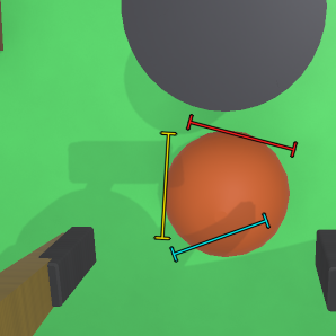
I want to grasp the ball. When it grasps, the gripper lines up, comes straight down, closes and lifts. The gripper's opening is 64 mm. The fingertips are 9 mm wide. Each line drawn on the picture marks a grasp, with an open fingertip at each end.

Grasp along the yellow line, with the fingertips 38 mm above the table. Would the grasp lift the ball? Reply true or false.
false
